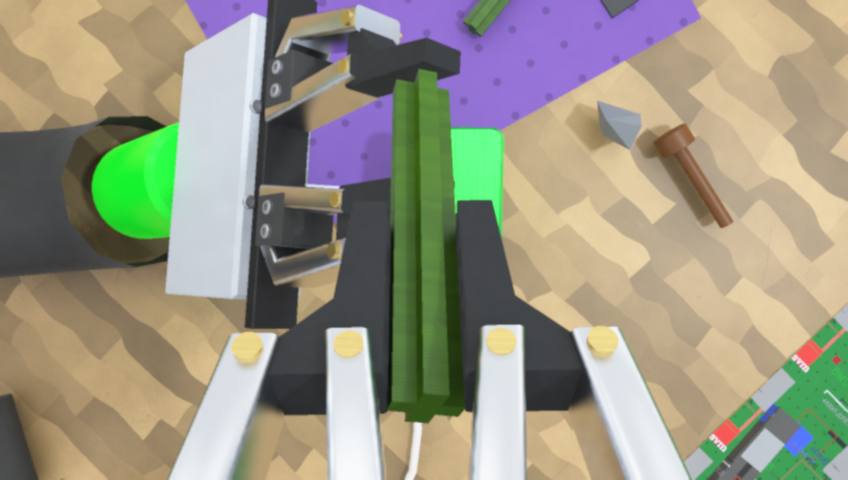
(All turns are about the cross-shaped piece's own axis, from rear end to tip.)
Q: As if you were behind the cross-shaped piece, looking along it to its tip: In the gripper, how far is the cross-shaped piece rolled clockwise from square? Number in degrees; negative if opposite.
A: +16

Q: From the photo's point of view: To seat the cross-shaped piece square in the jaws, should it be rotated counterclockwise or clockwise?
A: Counterclockwise
